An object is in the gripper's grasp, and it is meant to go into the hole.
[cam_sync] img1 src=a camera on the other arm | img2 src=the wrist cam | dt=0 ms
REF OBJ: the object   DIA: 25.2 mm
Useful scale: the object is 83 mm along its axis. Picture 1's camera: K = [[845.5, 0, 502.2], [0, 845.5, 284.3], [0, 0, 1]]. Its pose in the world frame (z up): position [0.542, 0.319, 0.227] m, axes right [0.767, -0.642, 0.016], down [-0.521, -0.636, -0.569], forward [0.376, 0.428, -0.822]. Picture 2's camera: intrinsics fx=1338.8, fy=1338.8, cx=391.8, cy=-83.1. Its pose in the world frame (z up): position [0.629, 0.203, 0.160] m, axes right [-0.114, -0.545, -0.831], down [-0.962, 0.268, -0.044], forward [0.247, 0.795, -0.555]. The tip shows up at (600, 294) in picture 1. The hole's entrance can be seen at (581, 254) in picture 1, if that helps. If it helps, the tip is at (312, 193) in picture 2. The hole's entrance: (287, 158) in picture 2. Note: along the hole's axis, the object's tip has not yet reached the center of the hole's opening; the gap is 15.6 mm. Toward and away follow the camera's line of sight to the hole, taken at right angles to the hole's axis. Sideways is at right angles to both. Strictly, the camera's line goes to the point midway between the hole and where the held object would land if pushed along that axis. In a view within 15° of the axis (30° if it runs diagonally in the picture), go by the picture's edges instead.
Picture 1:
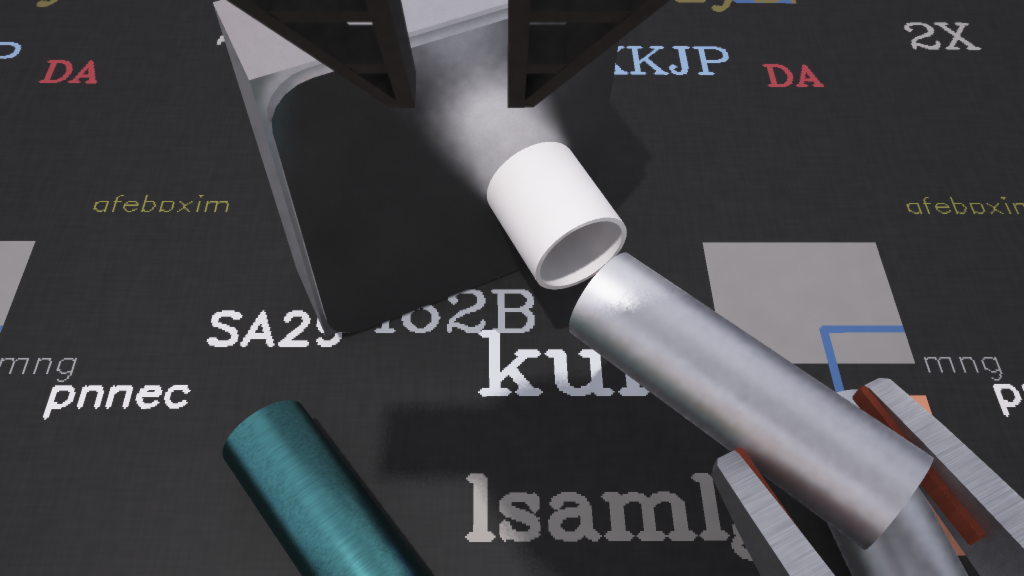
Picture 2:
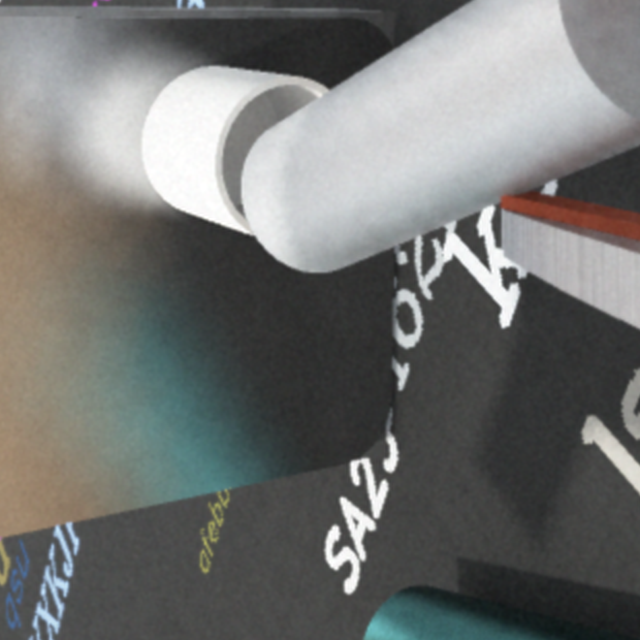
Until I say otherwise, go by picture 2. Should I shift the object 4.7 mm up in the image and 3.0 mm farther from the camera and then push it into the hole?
No. Swing the object's back end 20 degrees down in the image and 7 degrees farther from the camera, pivoting on its tip. Then make that move, and guide it straight in.
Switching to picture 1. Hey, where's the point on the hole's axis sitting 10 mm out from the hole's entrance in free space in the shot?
(600, 282)
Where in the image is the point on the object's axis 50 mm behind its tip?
(768, 412)
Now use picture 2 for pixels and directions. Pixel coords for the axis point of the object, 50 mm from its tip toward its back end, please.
(486, 103)
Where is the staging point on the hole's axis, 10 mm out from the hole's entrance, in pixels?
(317, 165)
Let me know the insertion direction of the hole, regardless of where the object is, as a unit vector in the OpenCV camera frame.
[-0.56, 0.03, 0.83]
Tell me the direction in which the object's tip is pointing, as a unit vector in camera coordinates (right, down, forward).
[-0.51, 0.40, 0.76]
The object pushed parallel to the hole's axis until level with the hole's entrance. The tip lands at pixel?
(266, 181)
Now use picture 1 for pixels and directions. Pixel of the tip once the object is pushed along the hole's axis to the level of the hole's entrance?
(570, 250)
